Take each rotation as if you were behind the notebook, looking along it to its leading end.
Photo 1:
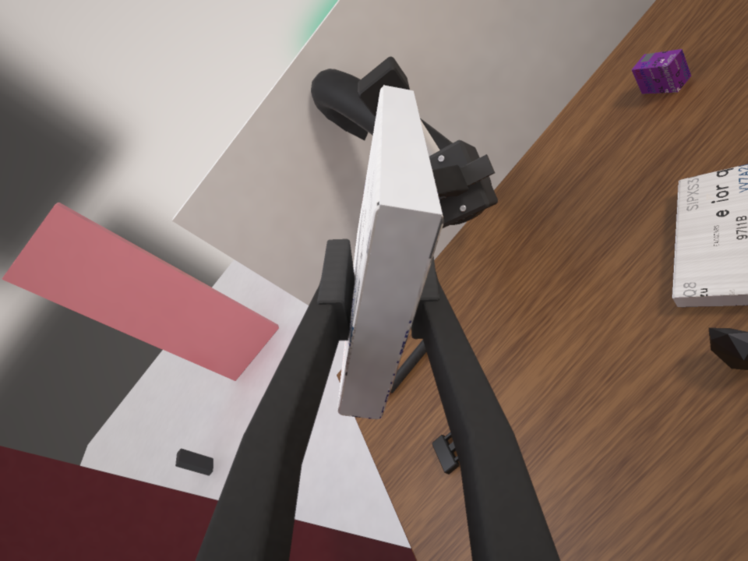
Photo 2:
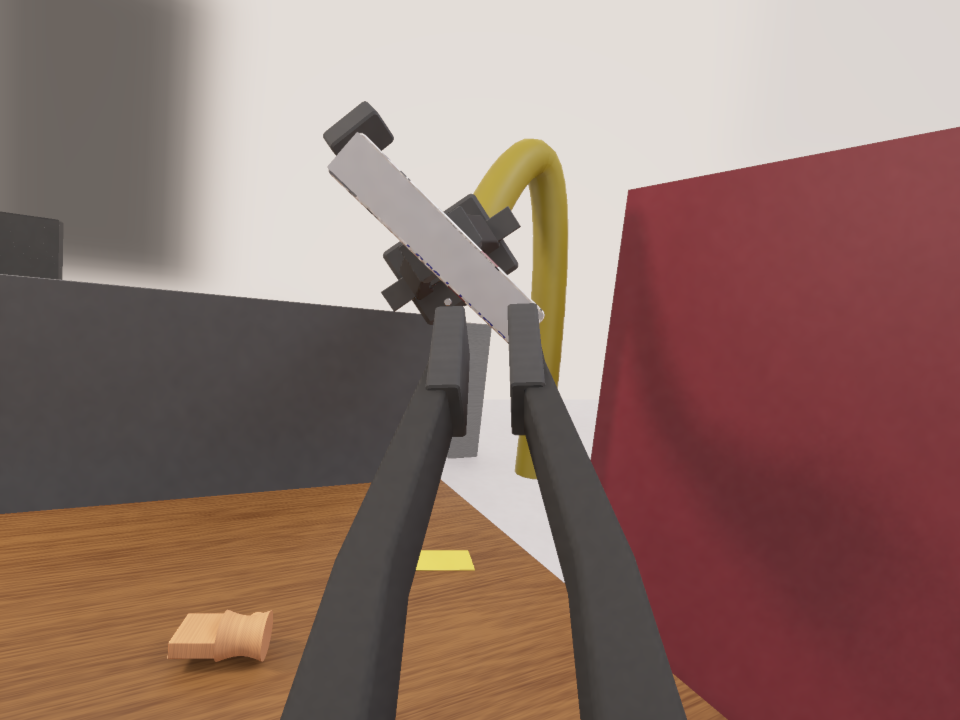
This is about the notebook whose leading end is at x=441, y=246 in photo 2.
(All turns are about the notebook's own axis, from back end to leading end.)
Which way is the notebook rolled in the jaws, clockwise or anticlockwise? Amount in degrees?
13° clockwise
